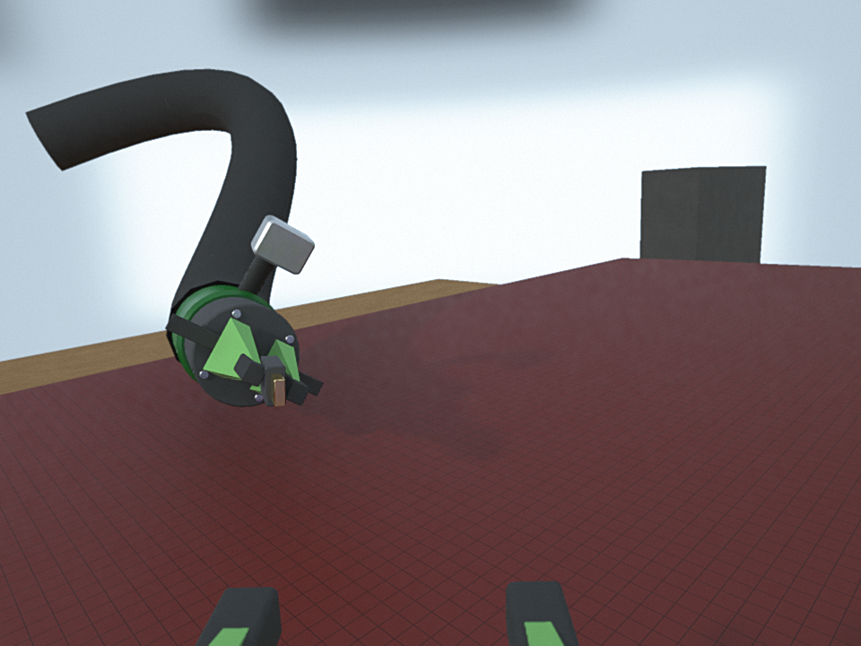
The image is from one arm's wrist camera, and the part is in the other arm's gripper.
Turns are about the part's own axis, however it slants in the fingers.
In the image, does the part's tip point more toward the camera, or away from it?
Toward
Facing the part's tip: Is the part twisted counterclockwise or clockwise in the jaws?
Counterclockwise
